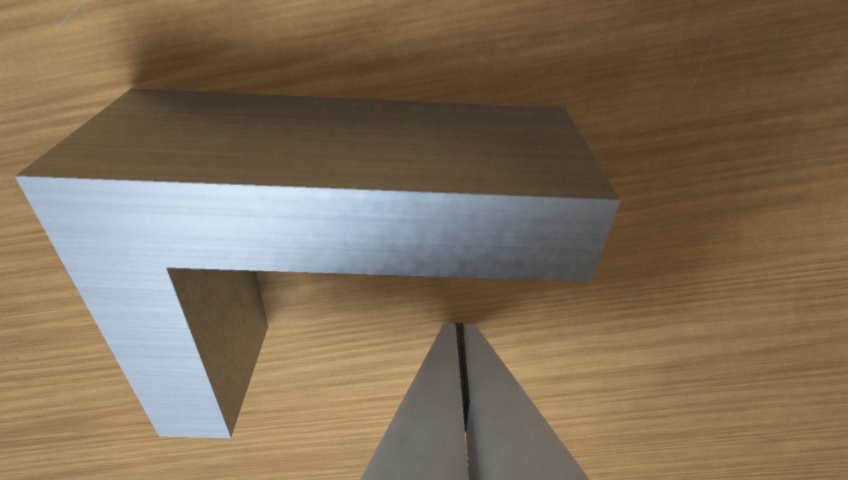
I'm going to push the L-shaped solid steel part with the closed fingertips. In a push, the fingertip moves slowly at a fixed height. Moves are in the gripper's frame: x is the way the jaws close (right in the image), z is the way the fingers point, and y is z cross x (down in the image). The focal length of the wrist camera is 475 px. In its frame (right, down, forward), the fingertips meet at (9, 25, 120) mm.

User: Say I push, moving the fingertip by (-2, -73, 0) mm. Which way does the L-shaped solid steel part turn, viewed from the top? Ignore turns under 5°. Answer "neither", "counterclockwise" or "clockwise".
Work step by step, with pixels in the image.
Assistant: The push goes from (457, 337) to (473, 31).
In the image, it goes mostly up.
The center of mass is at (279, 231). Projected to the push's height, it's at (290, 202).
The push's line passes right of the center of mass.
Pushing up, right of the center of mass, turns it counterclockwise.
Answer: counterclockwise
